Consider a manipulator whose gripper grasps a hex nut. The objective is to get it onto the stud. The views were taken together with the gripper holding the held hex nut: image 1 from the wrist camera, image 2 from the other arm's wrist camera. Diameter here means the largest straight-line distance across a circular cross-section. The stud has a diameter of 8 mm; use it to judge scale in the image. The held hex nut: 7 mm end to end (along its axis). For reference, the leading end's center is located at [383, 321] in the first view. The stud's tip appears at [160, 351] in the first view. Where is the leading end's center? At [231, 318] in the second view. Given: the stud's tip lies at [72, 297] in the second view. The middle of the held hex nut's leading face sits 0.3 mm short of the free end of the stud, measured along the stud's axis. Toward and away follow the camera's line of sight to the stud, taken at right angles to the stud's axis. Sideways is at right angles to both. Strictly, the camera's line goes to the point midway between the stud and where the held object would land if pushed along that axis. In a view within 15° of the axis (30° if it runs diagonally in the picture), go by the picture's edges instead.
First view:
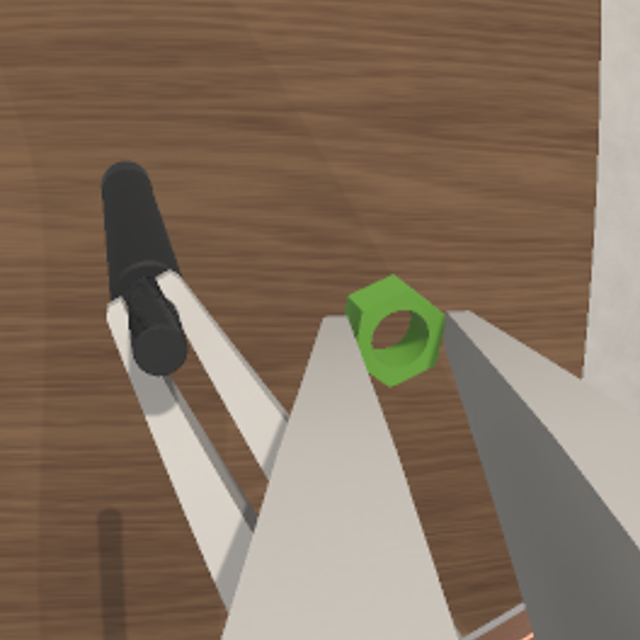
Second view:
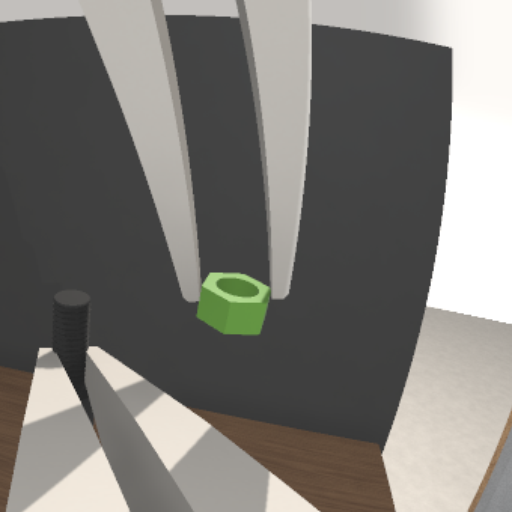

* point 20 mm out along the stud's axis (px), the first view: [175, 417]
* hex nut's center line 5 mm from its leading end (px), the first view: [395, 334]
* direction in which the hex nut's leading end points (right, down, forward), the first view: [-0.24, -0.30, 0.92]
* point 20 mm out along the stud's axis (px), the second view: [74, 202]
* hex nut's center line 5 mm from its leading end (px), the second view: [236, 295]
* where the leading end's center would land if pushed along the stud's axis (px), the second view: [230, 320]
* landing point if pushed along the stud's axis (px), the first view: [382, 321]
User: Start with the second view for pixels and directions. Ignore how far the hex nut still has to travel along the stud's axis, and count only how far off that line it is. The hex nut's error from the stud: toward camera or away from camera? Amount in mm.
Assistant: Toward camera, 2.2 mm.
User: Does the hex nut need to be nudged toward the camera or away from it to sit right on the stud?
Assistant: Away from it
